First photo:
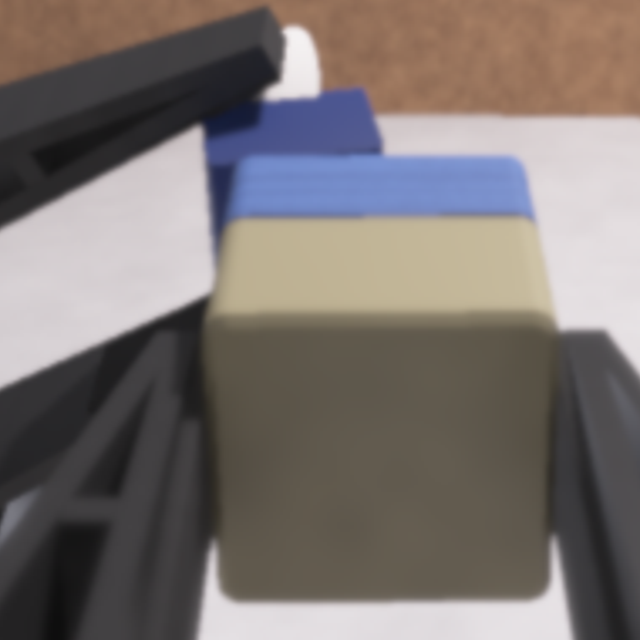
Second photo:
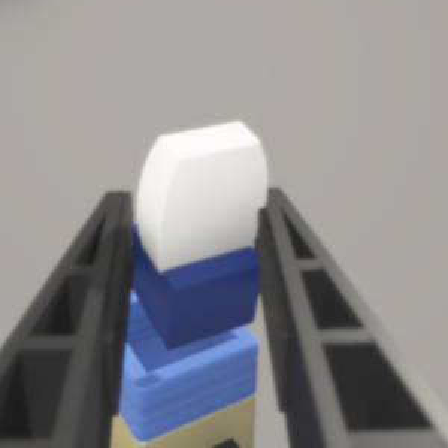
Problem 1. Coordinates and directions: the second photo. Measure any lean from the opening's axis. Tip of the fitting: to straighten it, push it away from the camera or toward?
Toward
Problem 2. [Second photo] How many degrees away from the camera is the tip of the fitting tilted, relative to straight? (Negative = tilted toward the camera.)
7°
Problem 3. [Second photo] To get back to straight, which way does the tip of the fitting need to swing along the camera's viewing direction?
Toward the camera
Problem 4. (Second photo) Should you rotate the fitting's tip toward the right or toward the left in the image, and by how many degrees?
Toward the right, 5°
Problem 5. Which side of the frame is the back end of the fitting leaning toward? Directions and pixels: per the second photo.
Right
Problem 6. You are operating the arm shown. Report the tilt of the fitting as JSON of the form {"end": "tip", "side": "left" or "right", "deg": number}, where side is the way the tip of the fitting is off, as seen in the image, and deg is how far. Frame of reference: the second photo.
{"end": "tip", "side": "left", "deg": 5}
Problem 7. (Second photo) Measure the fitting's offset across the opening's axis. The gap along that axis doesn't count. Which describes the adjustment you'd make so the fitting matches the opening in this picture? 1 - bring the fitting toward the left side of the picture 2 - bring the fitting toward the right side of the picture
1
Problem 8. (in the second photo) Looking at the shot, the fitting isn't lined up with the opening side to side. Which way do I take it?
Left
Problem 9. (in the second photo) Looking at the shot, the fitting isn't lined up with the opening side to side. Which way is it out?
Right
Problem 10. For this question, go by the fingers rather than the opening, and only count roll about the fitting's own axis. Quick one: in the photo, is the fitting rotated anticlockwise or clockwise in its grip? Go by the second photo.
It's rotated anticlockwise in its grip.
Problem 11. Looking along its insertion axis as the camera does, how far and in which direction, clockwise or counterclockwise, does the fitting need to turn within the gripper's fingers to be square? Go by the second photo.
It needs to turn 26° clockwise in the fingers.
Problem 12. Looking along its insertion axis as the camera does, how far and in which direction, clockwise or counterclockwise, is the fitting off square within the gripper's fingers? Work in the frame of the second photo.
It's 26° counterclockwise off square in the fingers.
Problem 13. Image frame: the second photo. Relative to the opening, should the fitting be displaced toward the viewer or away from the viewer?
Away from the viewer
